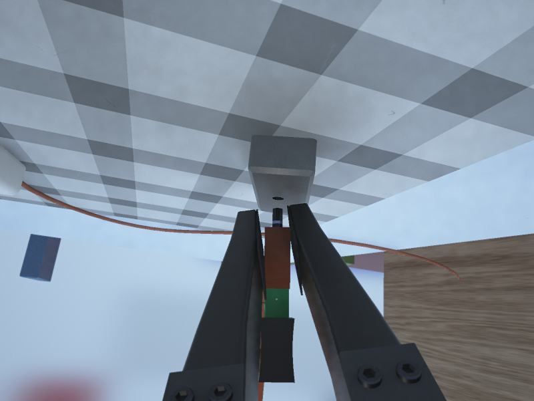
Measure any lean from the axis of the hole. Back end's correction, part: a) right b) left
b

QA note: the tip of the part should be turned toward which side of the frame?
Right

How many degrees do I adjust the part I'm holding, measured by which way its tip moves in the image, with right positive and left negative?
4°
